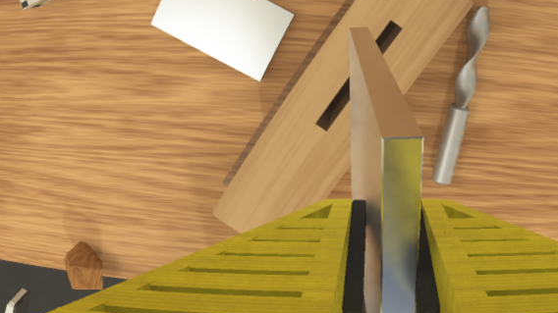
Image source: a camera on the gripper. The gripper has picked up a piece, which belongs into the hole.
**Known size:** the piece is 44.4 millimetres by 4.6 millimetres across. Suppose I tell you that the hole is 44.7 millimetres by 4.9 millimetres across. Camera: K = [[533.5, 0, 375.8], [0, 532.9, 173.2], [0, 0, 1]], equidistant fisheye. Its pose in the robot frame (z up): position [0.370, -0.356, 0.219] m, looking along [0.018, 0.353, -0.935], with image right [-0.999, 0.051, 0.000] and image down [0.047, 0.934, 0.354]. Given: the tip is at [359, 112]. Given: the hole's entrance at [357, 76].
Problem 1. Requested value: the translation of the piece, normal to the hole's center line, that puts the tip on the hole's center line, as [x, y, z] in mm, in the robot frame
[1.8, -1.0, 0.0]
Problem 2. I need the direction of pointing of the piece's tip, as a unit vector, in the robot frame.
[0.09, -0.07, -0.99]
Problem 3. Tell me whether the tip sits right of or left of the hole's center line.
right
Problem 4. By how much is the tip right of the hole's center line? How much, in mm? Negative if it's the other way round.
+1.9
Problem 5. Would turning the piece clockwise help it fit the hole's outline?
Yes.
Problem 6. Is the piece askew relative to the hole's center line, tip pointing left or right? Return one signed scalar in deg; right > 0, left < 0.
-5.4
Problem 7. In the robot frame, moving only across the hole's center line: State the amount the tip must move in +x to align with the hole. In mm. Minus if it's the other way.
+1.8
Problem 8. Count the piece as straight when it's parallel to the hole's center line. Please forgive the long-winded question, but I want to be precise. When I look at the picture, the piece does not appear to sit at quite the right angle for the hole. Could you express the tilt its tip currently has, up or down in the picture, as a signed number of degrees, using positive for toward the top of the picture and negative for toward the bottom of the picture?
+3.9°
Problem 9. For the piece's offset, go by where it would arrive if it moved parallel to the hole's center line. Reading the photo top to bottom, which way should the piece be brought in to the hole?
Toward the top
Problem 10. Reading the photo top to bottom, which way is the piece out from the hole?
Toward the bottom
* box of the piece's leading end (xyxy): [349, 27, 368, 190]
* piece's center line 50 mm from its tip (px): [378, 203]
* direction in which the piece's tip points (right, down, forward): [-0.09, -0.42, 0.90]
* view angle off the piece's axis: 18.4°
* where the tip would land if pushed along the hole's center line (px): [363, 79]
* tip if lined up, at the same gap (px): [351, 109]
